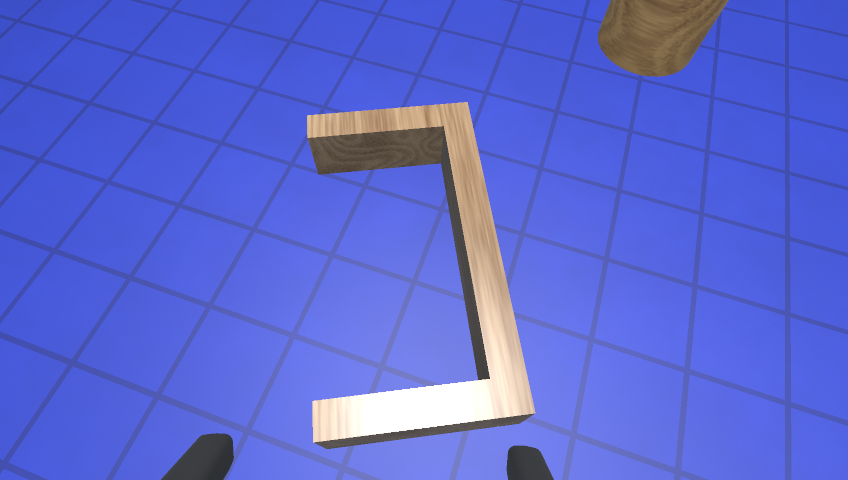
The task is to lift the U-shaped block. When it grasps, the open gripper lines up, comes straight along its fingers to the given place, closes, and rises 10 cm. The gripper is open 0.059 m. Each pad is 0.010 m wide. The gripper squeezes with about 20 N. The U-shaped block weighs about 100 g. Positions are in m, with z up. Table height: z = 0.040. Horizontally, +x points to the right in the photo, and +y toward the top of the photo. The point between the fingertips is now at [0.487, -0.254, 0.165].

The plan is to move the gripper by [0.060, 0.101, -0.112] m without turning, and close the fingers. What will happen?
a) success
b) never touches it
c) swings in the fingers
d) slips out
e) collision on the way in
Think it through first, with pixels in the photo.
Open fingertips: [456, 254] and [570, 259]
Their height above the table: 0.014 m
Way in: clear.
The fingers overlap it by 0.030 m from their tips.
Width at the pads: 0.018 m
Once gripped, the pads press on it head-on.
Weight: about 100 g
Center of mass: [435, 253]
The pads can hold that.
Answer: a

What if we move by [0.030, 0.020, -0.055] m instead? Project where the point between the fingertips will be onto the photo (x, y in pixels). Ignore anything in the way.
[476, 402]

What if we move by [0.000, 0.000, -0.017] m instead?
[375, 459]

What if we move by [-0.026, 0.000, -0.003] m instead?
[254, 455]

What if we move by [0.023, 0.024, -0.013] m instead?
[467, 360]

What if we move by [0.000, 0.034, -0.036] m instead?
[385, 344]
